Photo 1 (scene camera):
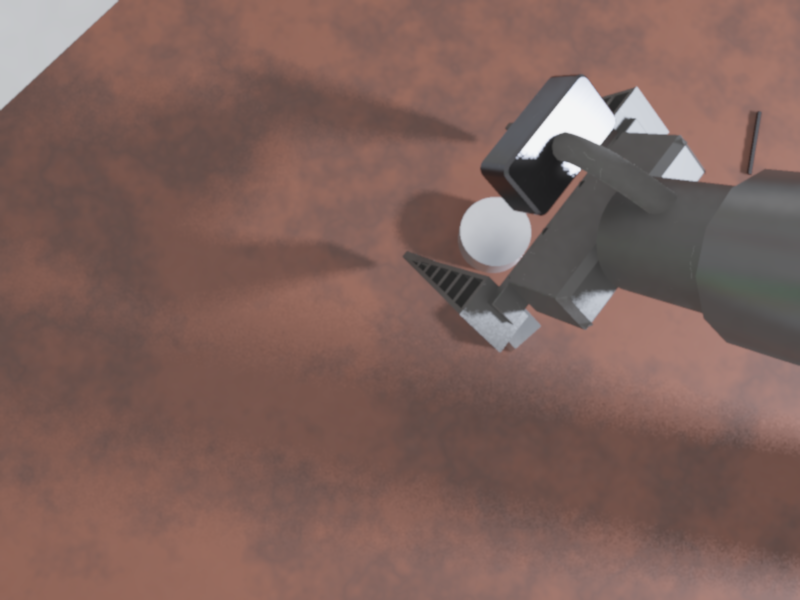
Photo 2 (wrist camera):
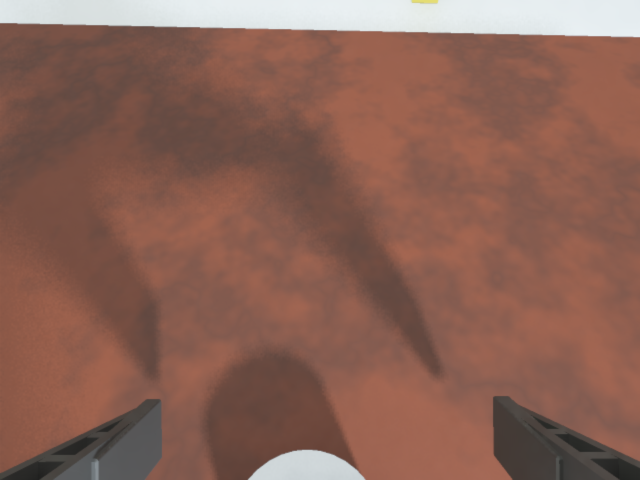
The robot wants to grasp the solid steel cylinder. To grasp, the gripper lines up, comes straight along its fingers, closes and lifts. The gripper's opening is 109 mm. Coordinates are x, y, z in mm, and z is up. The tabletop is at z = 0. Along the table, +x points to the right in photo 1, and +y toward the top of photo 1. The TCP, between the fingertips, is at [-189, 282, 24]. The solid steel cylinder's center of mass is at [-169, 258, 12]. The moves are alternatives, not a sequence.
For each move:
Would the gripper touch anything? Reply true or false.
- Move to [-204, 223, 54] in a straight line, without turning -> false
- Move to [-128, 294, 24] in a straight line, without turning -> true
